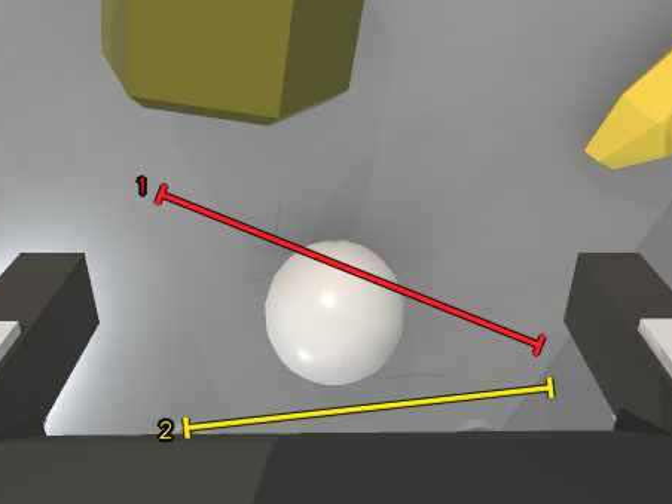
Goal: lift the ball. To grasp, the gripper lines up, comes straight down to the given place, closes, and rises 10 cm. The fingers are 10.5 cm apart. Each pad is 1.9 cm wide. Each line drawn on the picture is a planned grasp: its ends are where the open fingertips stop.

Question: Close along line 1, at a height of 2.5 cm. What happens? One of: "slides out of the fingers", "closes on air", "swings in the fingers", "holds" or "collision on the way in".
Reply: slides out of the fingers
